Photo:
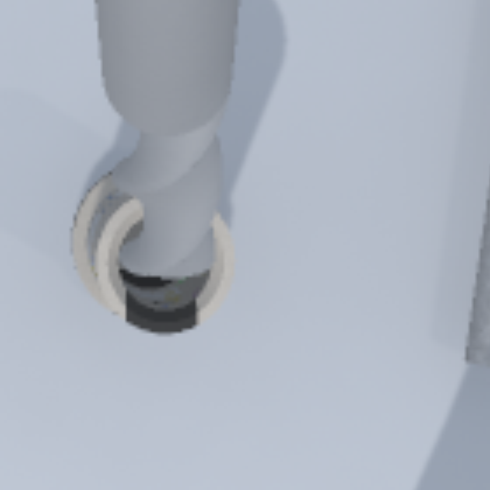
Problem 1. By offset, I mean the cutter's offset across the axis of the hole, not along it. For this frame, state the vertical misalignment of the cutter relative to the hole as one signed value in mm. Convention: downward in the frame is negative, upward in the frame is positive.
+1.8 mm
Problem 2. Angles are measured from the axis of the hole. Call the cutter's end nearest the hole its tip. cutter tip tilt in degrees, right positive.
4.8
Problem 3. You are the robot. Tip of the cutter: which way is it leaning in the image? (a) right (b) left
a
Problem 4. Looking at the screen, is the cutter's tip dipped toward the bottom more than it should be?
Yes
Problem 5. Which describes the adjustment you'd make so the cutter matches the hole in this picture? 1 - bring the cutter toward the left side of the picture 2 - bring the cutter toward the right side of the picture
2
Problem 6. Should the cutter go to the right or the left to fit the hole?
It should go to the right.
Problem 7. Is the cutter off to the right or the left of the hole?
It's off to the left.
